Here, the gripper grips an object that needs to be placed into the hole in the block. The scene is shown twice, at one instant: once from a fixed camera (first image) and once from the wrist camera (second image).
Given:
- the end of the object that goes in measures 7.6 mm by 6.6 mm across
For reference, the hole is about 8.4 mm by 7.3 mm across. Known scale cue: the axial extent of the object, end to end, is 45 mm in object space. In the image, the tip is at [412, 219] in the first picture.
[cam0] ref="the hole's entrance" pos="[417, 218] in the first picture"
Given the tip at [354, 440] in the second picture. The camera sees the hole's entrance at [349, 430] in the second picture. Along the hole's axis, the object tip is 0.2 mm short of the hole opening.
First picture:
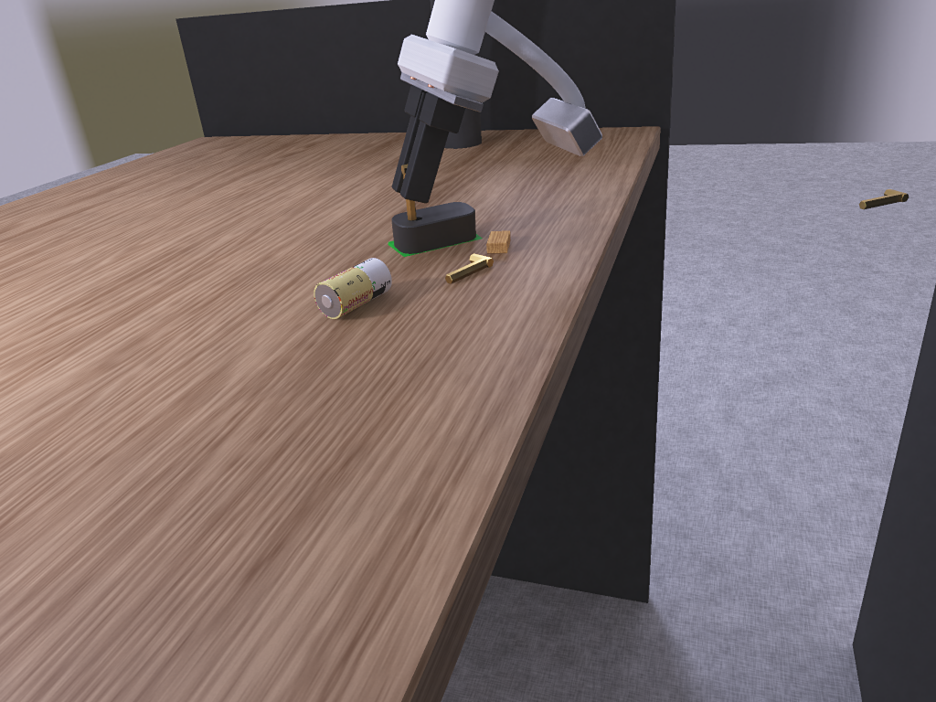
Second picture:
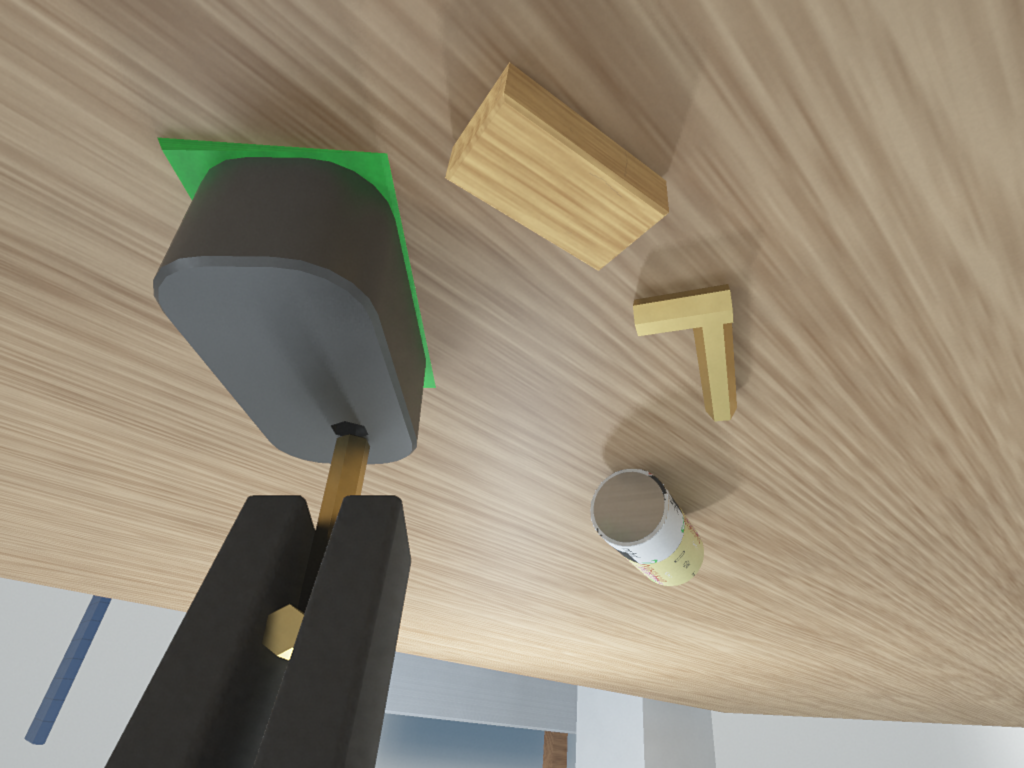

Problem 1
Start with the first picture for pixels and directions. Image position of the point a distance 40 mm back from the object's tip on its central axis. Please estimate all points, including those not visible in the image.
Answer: [407, 170]
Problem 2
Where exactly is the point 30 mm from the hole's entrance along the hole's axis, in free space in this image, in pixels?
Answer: [414, 182]
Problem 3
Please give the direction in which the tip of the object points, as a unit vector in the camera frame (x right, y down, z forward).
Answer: [0.06, 0.86, 0.50]
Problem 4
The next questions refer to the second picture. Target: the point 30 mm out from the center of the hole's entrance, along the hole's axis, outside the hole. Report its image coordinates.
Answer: [322, 572]
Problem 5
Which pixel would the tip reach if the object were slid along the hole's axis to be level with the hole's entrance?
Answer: [354, 439]
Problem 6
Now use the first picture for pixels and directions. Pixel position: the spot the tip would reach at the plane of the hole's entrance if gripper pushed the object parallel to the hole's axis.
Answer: [412, 219]
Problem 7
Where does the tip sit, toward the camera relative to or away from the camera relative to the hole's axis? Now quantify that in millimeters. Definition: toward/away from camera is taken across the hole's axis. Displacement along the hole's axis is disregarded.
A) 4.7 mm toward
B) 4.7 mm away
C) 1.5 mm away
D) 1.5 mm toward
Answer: D
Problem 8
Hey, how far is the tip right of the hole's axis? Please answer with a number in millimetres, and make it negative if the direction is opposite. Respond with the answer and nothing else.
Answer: -4.3
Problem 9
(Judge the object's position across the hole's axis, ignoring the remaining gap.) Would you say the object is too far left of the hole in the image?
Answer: Yes
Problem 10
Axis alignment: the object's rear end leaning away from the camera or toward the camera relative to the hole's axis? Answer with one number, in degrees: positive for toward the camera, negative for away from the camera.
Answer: -1
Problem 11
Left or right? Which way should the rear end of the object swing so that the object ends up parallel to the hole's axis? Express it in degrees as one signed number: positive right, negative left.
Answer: 0
